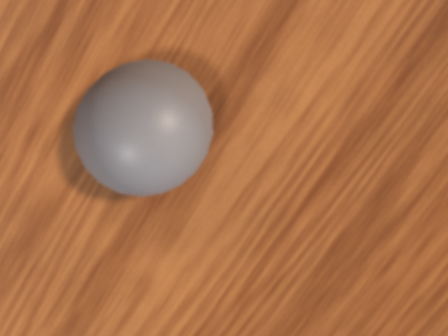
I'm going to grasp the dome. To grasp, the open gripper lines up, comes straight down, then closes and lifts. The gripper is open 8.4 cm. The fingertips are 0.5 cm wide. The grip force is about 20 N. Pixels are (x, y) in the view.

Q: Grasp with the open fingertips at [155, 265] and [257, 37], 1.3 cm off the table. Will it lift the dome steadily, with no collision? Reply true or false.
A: false
